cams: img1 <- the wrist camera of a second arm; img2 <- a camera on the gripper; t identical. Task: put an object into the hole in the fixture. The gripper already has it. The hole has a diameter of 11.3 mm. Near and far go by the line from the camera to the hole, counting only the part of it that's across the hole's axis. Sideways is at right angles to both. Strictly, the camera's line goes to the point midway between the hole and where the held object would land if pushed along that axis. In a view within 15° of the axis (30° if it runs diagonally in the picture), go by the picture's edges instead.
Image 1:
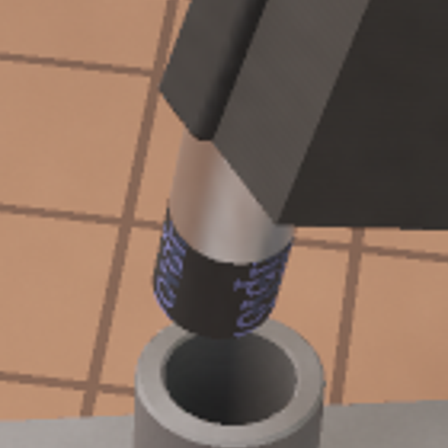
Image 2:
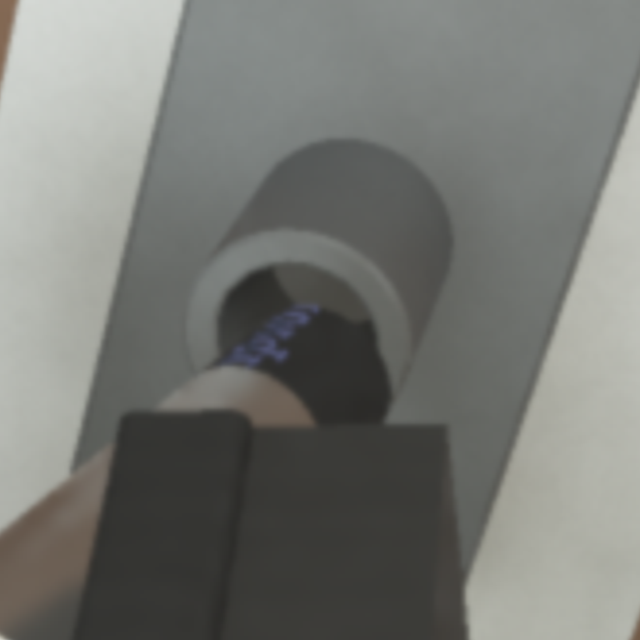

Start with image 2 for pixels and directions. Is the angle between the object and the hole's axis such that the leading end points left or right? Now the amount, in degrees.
right, 12 degrees
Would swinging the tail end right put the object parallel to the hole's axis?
yes
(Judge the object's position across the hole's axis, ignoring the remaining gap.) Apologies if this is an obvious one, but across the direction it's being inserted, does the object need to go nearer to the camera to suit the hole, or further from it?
further
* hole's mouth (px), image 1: (230,374)
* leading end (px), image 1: (214,287)
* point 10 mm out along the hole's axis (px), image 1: (236,287)
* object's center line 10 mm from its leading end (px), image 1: (231,217)
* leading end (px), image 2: (320,377)
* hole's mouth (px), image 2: (295,341)
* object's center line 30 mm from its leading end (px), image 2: (94,580)
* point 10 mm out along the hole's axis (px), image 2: (265,398)
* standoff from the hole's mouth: 7.3 mm
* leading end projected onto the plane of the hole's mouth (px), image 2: (340,337)
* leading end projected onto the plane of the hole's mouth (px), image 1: (210,350)
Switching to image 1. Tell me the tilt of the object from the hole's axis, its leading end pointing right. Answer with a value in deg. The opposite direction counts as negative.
-6
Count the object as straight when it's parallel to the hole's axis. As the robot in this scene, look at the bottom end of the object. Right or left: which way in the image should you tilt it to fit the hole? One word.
right
